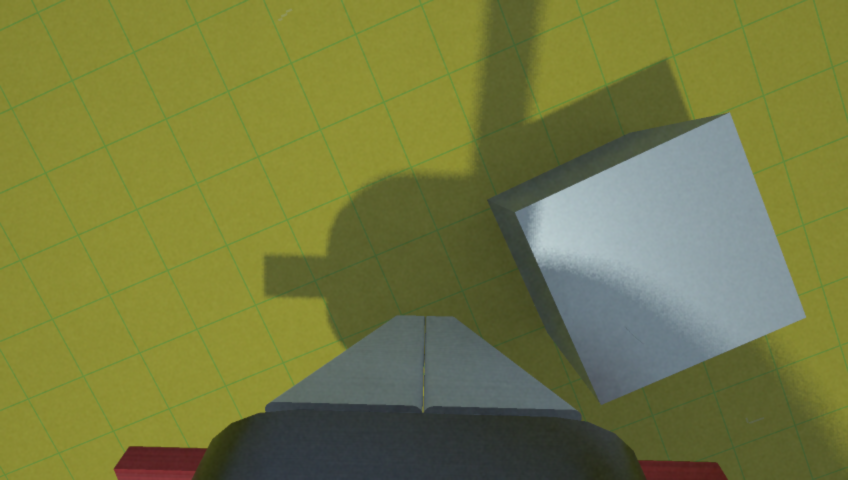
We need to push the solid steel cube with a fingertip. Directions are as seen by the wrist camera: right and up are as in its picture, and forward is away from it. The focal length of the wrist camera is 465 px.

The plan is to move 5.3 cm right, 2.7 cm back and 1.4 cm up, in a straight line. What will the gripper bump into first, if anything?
The solid steel cube

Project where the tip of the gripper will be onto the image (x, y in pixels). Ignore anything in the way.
(650, 294)
